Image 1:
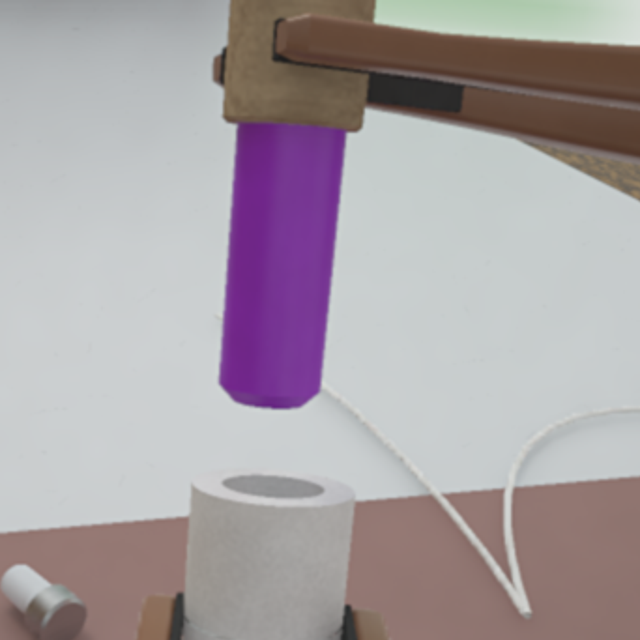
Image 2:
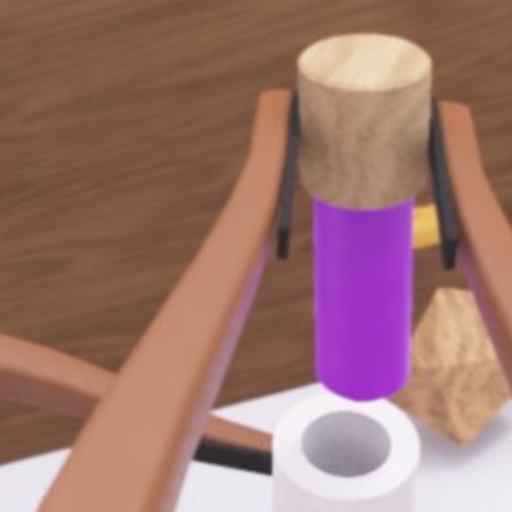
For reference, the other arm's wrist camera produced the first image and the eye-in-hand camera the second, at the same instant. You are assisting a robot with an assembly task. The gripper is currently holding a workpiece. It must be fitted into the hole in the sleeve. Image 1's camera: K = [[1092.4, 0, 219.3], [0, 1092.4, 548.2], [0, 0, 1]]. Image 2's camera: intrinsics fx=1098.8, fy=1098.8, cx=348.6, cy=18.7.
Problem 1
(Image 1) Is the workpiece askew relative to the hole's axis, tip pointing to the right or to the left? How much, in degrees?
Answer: left, 0.5°

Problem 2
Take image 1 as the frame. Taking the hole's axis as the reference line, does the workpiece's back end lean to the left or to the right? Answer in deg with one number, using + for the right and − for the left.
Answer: 0.5

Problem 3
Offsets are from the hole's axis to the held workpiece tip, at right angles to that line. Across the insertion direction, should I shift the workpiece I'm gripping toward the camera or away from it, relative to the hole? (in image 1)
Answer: I should shift it toward the camera.

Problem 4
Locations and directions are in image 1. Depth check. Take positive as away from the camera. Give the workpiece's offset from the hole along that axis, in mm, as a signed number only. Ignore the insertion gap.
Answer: +1.5

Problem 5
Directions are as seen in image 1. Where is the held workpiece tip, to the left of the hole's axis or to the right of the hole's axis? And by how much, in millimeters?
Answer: left, 1.6 mm

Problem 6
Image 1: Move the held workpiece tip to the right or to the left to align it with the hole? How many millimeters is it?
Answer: right, 1.6 mm

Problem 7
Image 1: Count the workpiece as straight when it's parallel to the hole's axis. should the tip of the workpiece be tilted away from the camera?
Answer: no

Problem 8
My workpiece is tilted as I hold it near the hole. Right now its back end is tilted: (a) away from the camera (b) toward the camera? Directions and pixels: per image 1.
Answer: b
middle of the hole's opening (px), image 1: (273, 486)
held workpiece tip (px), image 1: (268, 402)
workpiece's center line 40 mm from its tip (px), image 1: (297, 67)
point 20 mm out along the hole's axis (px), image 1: (285, 331)
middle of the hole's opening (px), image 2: (346, 442)
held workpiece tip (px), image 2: (362, 380)
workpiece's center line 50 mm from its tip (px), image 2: (364, 64)
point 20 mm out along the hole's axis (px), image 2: (352, 331)
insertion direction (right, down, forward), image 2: [-0.04, 0.93, 0.38]
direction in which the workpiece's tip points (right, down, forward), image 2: [0.00, 0.93, 0.37]
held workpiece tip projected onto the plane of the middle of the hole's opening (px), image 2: (359, 438)
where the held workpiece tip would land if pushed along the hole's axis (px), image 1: (261, 482)
